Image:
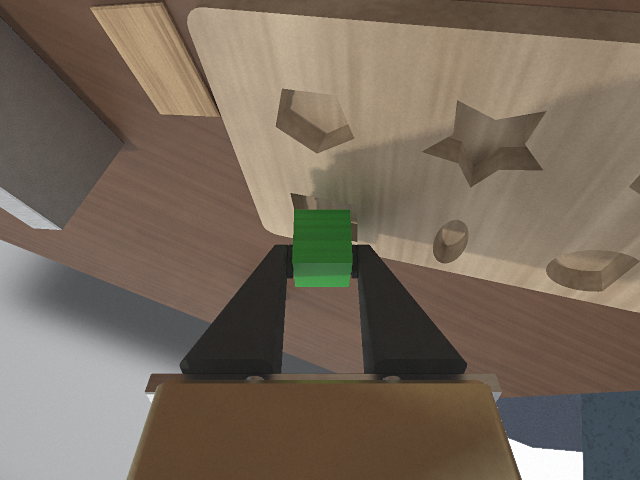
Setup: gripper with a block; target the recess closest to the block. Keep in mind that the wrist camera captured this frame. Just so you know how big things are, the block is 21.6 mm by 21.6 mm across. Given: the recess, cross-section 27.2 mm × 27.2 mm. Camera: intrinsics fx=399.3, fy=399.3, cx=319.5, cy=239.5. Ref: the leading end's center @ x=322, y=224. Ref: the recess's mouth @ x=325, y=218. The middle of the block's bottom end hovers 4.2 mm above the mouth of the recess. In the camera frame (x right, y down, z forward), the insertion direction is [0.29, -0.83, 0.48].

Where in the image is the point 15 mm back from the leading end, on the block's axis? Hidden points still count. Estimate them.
x=322, y=256
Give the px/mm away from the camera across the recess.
1.3
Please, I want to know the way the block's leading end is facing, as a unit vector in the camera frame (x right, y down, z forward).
[0.00, -0.86, 0.51]
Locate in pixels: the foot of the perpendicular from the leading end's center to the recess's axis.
x=322, y=226
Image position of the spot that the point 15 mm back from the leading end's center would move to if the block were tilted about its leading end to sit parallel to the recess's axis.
x=311, y=255
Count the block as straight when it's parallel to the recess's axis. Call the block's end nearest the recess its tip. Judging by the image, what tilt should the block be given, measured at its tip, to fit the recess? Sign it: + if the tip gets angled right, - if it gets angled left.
16°
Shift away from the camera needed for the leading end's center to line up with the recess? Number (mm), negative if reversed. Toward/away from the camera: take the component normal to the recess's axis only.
2
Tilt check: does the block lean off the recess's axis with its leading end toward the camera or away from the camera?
away
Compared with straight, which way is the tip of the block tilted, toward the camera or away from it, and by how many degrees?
Away from the camera, 4°
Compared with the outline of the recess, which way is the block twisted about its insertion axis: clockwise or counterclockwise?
It's twisted clockwise.
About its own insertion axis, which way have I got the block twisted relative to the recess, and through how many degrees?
Clockwise, through 5 degrees.
